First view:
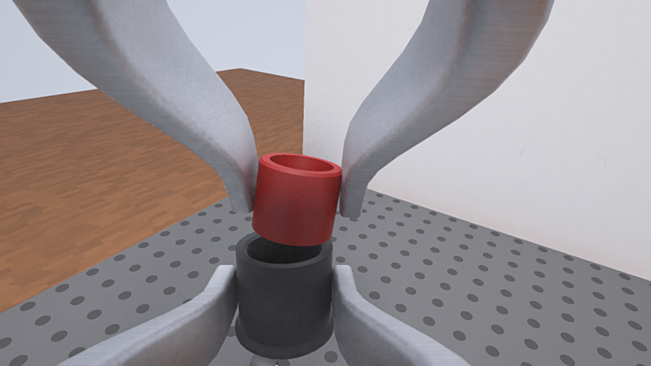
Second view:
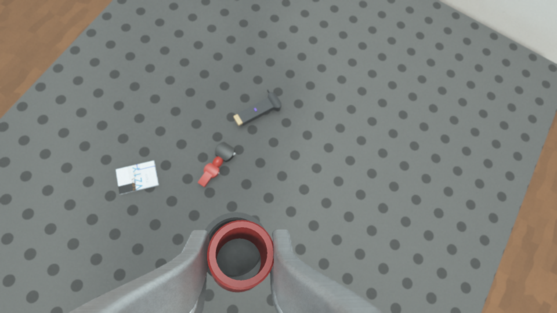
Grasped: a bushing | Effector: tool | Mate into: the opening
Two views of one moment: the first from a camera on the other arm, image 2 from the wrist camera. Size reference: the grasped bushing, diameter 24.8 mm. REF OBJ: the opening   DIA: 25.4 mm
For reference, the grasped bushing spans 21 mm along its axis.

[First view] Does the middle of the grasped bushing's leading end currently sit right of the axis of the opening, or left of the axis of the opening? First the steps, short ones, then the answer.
Leading end at [292, 227], opening at [284, 244]
Gap along the axis ≈ 9.5 mm
Pushed straight in, it lands at [292, 255]
Its miss has a component of 7.7 px right
Scale that way ≈ 3.08 px/mm
Offset = 7.7 / 3.08 = 2.5 mm
So: Right
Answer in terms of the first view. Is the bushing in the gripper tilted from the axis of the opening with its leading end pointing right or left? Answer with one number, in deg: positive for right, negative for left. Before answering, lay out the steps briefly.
Leading end at [292, 227]
20 mm back along its center line: [301, 164]
If it were straight, that would be at [292, 164]
The difference has a component of 9.5 px right
At about 3.43 px/mm, that's 9.5 / 3.43 = 2.8 mm
Its tail end leans asin(2.8 / 20) = 8° that way, so its leading end points left
So: -8
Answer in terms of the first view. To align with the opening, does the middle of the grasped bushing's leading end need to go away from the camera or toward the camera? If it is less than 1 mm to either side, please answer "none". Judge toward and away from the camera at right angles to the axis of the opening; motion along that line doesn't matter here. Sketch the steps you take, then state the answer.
The first view: leading end at [292, 227], opening at [284, 244]
The second view: leading end at [238, 260], opening at [234, 245]
Let g be the gap along the axis, d the offset away from the first view's camera, and s the offset to the right in the first view
s ≈ 2.5 mm
In the first view it looks 5.1 mm out along the axis: 0.91 g + 0.42 d = 5.1
In the second view it looks -6.4 mm out along the axis: 0.22 g + 0.89 d - 0.41 s = -6.4
Solving: g = 9.5 mm, d = -8.4 mm
So: Away
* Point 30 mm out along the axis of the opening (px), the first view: [283, 157]
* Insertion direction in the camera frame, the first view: [-0.02, 0.96, 0.27]
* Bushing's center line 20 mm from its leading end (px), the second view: [241, 253]
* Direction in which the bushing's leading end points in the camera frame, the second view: [-0.17, 0.43, 0.89]
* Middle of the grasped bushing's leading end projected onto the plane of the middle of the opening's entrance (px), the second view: [240, 263]
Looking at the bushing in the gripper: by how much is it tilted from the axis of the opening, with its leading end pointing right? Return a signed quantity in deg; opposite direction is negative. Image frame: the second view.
-8
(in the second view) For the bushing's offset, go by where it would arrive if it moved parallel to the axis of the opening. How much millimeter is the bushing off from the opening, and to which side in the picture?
3.5 mm to the right
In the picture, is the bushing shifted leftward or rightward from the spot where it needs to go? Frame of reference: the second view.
It's shifted rightward.
